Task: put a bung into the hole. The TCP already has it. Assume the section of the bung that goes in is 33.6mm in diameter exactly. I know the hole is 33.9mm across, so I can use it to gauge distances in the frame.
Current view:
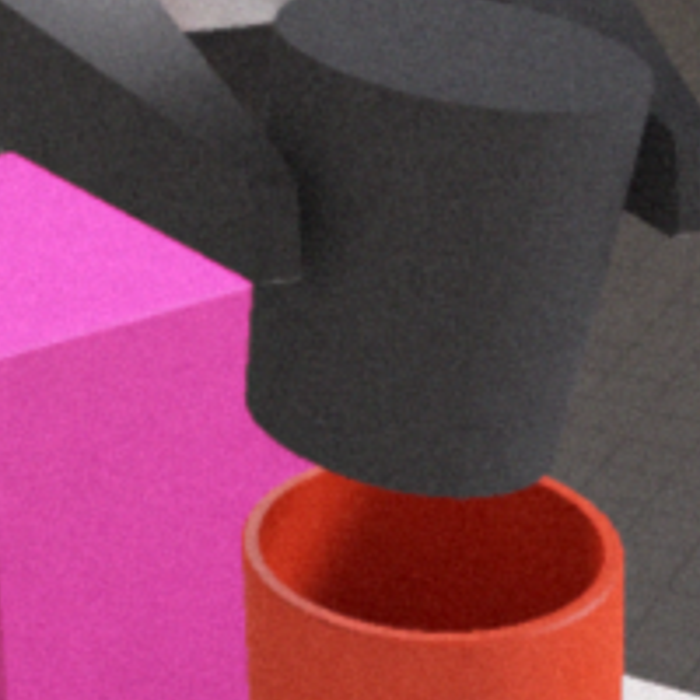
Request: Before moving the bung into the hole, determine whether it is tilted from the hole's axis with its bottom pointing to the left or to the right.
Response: Left
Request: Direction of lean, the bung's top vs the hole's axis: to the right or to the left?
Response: Right
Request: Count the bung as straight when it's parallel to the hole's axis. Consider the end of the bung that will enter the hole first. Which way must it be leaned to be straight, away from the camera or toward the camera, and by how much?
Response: Away from the camera, 3°
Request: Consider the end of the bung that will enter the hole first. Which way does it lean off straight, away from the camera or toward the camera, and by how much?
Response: Toward the camera, 3°
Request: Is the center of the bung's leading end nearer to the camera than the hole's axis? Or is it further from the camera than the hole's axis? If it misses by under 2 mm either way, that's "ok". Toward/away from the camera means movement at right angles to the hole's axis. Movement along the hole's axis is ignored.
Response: ok
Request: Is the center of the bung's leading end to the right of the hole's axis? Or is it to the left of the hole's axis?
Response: Left
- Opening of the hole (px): (428, 540)
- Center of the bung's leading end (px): (397, 421)
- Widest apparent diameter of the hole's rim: 347 px
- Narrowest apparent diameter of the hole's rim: 174 px
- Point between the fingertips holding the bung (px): (489, 210)
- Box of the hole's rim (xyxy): [257, 457, 603, 633]
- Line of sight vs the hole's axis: 60 degrees
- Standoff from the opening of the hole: 13 mm
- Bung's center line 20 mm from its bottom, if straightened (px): (392, 237)
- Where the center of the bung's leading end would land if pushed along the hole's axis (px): (400, 535)
